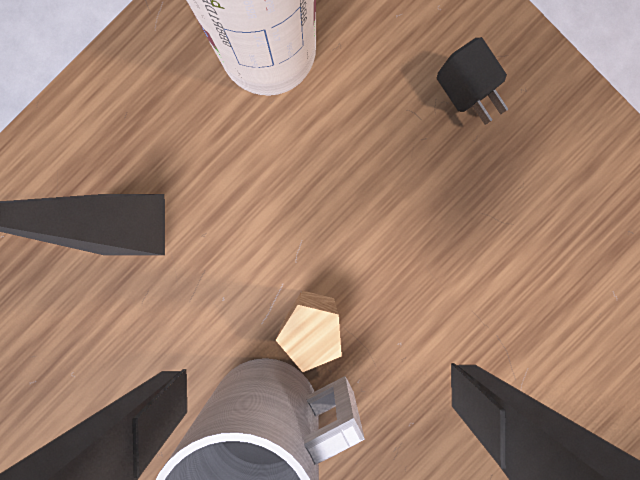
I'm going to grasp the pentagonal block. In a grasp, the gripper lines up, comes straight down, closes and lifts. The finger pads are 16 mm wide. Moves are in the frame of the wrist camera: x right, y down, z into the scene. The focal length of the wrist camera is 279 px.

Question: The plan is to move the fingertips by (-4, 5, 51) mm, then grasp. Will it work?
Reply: No.
